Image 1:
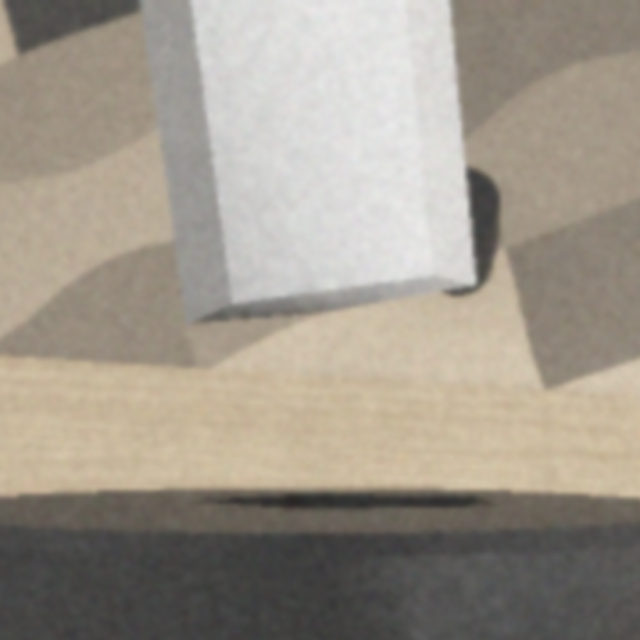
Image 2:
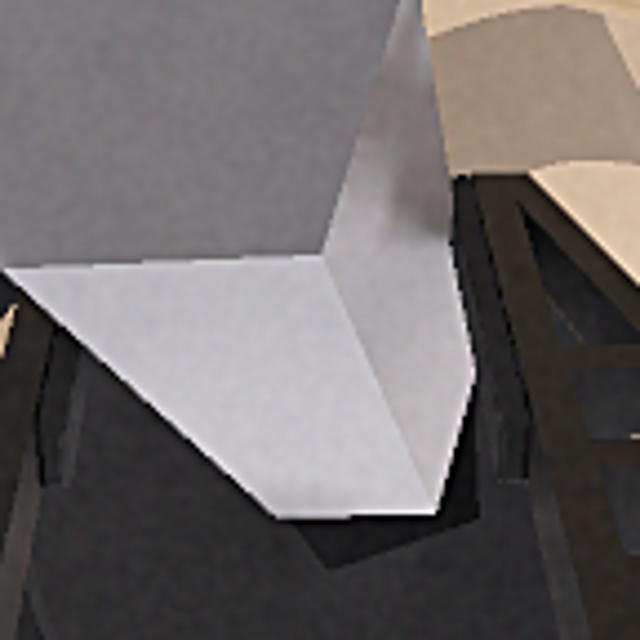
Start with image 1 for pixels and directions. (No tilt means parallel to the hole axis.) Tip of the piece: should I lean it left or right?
Left.
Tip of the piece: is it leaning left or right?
Right.
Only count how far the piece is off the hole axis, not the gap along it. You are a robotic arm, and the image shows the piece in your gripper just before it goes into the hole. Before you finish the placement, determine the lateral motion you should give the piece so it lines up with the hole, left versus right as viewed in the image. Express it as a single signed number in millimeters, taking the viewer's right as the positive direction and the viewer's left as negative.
+2 mm
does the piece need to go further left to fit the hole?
no
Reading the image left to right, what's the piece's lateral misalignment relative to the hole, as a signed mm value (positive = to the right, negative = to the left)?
-2 mm
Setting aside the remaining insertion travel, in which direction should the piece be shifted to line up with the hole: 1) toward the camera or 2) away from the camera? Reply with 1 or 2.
1
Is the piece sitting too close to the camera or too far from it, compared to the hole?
Too far
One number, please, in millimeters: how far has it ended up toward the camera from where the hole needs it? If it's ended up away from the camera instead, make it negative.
-1 mm
